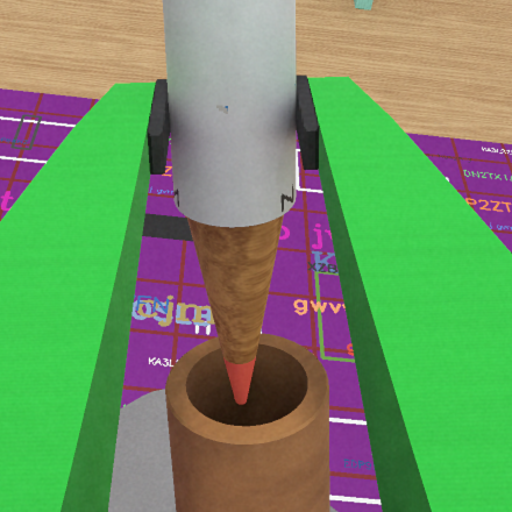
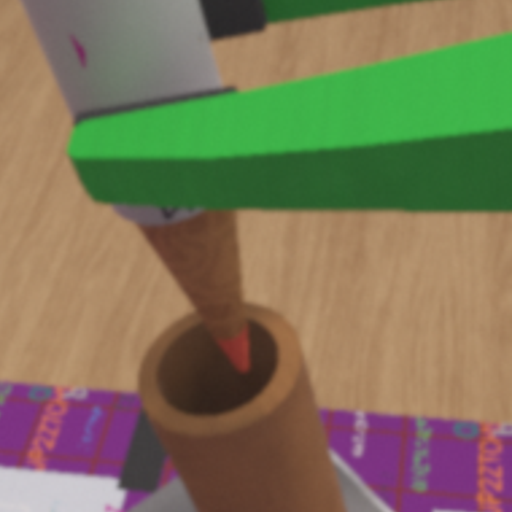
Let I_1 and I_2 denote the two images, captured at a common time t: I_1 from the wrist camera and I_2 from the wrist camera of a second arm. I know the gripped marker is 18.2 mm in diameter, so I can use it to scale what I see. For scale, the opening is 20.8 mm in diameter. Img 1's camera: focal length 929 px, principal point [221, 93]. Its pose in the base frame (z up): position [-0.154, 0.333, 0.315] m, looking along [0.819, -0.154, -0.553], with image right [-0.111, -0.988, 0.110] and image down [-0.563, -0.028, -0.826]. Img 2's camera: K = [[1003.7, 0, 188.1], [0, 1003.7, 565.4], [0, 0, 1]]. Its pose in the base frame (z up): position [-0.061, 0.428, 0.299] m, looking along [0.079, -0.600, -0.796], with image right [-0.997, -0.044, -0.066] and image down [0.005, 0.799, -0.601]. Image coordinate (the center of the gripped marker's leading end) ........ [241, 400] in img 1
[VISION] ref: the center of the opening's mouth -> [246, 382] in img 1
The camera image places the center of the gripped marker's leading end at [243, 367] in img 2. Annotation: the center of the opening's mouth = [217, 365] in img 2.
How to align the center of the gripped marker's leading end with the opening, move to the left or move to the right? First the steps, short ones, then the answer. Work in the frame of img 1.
Leading end at [241, 400], opening at [246, 382]
Gap along the axis ≈ 0.2 mm
Pushed straight in, it lands at [241, 401]
Its miss has a component of 6.7 px to the left
Scale that way ≈ 5.97 px/mm
Offset = 6.7 / 5.97 = 1.1 mm
Answer: Right

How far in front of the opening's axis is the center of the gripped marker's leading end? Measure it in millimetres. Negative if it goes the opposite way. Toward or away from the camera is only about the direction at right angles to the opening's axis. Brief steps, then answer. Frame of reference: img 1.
Img 1: leading end at [241, 400], opening at [246, 382]
Img 2: leading end at [243, 367], opening at [217, 365]
Let g be the gap along the axis, d the offset away from img 1's camera, and s the offset to the right in img 1
s ≈ -1.1 mm
In img 1 it looks -2.8 mm out along the axis: 0.76 g + 0.65 d = -2.8
In img 2 it looks 3.8 mm across the axis (right is positive): -0.92 d + 0.39 s = 3.8
Solving: g = 0.2 mm, d = -4.6 mm
Answer: 4.6

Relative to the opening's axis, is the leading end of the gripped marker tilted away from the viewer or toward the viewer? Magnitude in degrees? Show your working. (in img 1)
If it were straight, the gripped marker would be seen about 49° from end-on
It's seen about 49° from end-on
Its back end leans 49 - 49 = 0°
Answer: 0°

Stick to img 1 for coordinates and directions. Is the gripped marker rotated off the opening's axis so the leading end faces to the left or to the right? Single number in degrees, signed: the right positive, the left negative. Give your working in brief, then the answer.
Leading end at [241, 400]
50 mm back along its center line: [232, 124]
If it were straight, that would be at [226, 126]
The difference has a component of 6.1 px to the right
At about 6.92 px/mm, that's 6.1 / 6.92 = 0.9 mm
Its back end leans asin(0.9 / 50) = 1° that way, so its leading end points to the left
Answer: -1
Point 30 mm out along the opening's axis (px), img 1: [239, 229]
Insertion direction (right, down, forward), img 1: [0.05, 0.92, 0.39]
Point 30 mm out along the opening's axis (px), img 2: [162, 225]
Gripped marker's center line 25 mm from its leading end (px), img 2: [201, 251]
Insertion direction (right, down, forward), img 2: [0.28, 0.47, 0.84]
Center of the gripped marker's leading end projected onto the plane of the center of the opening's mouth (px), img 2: [243, 368]

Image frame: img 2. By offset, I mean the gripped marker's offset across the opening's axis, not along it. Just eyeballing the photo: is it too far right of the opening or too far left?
It's too far right.

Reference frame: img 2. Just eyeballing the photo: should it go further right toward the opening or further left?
It should go further left.
